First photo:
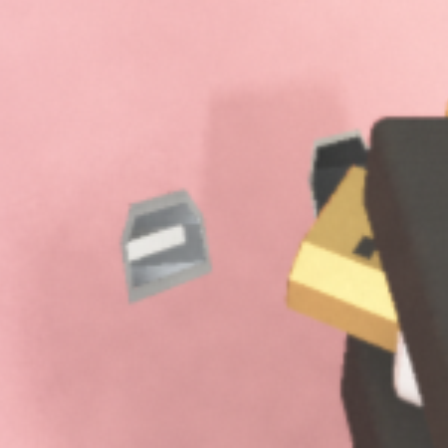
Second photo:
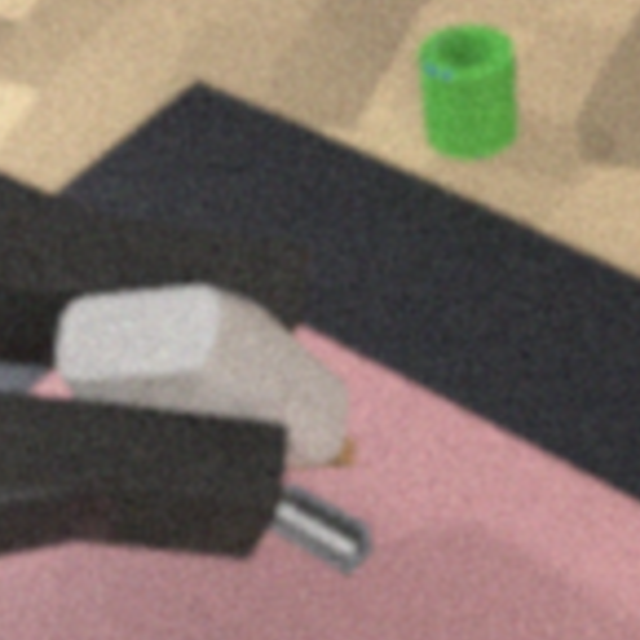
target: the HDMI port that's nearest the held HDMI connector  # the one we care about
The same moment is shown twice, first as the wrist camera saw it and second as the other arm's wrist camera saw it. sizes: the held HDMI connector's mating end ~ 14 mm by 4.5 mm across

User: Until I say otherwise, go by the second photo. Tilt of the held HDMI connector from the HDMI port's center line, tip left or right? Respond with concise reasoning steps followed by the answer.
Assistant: Tip at [296, 450]
30 mm back along its center line: [164, 354]
If it were straight, that would be at [251, 244]
The difference has a component of 107.1 px left
At about 10.81 px/mm, that's 107.1 / 10.81 = 9.9 mm
Its back end leans asin(9.9 / 30) = 19° that way, so its tip points right
=> right
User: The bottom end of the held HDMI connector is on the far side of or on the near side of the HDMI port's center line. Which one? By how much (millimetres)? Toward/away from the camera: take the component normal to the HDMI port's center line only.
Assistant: 0.0 mm
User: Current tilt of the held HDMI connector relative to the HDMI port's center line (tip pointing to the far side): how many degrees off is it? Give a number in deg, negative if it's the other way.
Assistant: 18
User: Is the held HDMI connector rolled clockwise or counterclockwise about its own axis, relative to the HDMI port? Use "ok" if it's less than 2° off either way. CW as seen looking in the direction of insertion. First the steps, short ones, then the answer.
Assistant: Across its tip, its midline runs from [294, 470] to [298, 429]
Matched to the HDMI port, that would run from [285, 468] to [307, 431]
So it's rolled about 29° counterclockwise
=> counterclockwise
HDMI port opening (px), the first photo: [165, 241]
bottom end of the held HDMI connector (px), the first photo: [324, 225]
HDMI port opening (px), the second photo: [312, 523]
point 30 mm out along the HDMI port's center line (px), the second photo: [271, 338]
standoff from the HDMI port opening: 12.8 mm
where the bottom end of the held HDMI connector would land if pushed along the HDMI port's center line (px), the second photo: [313, 524]
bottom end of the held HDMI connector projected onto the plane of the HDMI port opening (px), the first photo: [165, 241]
